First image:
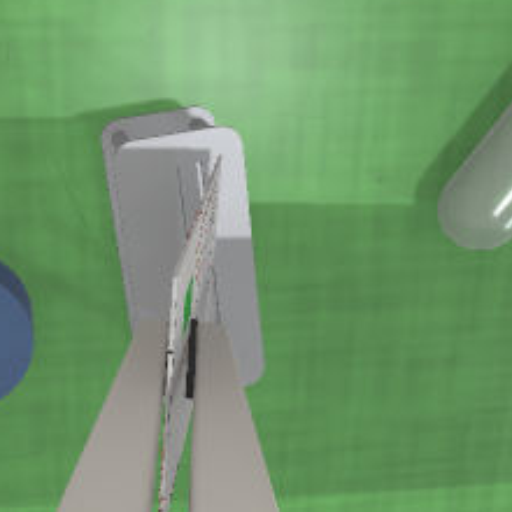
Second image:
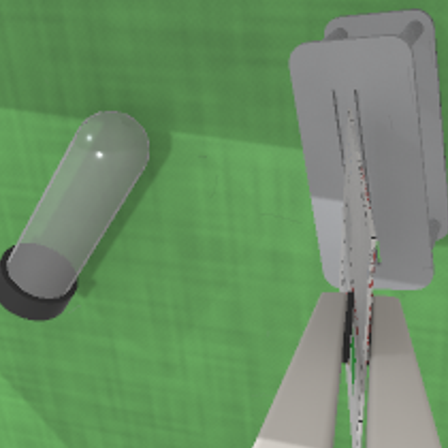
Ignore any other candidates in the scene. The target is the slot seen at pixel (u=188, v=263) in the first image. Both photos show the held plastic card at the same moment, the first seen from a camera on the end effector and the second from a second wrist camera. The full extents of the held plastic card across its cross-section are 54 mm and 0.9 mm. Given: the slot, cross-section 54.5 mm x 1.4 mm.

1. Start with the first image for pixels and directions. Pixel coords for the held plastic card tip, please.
[212, 253]
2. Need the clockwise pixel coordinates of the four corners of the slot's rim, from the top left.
[173, 170], [178, 169], [201, 348], [196, 349]
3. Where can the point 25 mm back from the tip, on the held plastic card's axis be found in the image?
[202, 288]
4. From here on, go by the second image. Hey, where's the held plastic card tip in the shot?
[344, 199]
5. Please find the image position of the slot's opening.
[368, 182]
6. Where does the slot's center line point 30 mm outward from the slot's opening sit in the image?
[341, 226]
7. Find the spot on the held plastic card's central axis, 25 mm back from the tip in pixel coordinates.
[349, 235]
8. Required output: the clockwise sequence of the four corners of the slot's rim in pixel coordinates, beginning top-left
[354, 93], [359, 92], [381, 262], [376, 262]
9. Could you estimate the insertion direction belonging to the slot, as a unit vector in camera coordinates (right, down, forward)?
[0.28, -0.47, 0.84]
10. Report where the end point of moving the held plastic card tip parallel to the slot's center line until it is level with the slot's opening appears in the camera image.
[349, 193]
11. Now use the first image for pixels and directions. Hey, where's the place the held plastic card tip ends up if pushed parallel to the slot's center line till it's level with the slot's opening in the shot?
[209, 247]
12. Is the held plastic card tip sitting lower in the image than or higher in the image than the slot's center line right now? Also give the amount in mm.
4.1 mm higher
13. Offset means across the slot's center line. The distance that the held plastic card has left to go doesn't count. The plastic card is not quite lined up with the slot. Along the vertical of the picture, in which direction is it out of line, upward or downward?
Upward
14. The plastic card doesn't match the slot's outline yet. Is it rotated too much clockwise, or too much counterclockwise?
It's rotated too much clockwise.
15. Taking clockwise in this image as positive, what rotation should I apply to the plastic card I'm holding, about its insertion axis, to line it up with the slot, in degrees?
-10°
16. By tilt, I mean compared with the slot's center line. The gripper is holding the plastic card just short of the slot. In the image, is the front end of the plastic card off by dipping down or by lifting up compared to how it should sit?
up
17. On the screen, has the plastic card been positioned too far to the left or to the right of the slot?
It has been positioned too far to the right.
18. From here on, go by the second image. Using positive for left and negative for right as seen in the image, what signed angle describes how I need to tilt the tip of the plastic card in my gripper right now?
-17°
